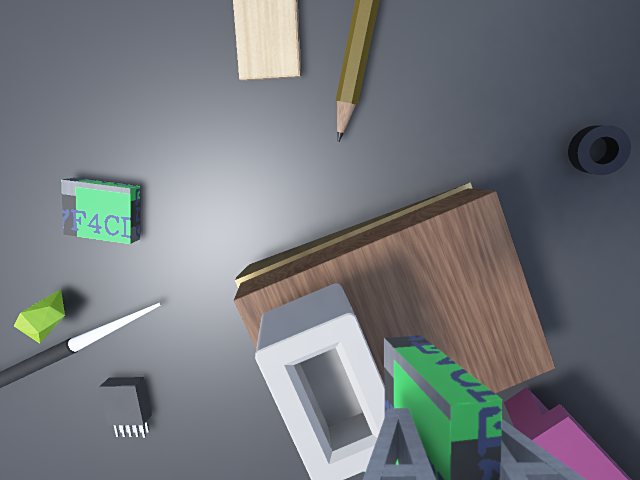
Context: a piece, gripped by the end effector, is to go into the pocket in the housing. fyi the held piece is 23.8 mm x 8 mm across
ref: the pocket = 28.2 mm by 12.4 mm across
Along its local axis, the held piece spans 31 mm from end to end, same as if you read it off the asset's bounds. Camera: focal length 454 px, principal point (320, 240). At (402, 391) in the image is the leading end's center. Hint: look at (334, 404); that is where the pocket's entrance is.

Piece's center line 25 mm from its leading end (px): (456, 458)
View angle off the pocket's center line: 29.3 degrees
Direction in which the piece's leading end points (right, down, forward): [-0.16, -0.09, 0.98]
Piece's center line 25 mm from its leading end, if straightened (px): (442, 468)
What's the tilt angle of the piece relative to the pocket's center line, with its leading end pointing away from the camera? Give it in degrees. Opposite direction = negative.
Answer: 1.6
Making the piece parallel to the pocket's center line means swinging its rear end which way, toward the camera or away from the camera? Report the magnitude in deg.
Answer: Away, 1.6 degrees
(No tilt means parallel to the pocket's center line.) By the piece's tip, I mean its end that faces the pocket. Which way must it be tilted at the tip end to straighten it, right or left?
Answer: right
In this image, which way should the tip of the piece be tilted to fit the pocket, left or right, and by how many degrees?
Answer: Right, 6.0 degrees
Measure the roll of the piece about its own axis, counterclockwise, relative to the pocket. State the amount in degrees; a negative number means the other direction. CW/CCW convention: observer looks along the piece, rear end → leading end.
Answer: -21.4
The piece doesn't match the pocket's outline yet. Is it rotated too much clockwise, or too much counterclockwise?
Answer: It's rotated too much clockwise.
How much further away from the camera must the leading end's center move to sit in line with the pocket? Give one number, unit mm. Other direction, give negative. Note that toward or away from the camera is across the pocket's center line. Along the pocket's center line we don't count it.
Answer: 12
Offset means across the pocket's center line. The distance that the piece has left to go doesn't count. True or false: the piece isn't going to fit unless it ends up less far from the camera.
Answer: False
